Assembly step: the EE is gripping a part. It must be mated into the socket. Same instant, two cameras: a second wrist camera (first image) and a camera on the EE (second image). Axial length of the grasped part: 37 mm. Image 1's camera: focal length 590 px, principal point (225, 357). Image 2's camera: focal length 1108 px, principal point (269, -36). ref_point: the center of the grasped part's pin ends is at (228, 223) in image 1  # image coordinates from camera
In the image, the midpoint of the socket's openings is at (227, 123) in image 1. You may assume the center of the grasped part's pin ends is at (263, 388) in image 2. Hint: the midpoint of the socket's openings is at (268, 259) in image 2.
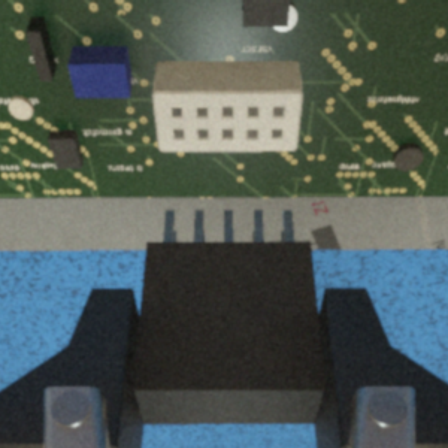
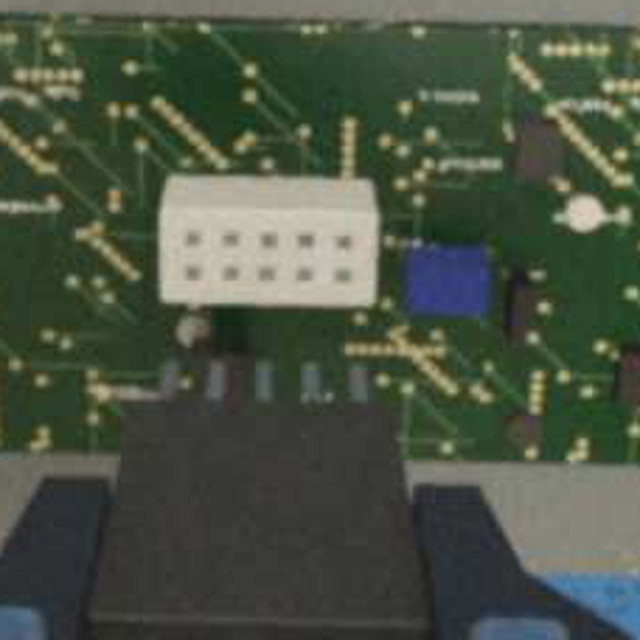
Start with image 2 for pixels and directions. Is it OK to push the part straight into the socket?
Yes. It's lined up and straight, so push it straight in.
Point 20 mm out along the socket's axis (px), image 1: (227, 192)
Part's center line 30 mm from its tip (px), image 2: (258, 609)
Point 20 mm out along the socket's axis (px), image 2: (266, 344)
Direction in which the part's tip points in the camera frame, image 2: [0.01, -0.25, 0.97]
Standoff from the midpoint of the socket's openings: 28.1 mm
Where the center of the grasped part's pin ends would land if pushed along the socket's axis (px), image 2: (266, 260)
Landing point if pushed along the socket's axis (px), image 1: (228, 123)
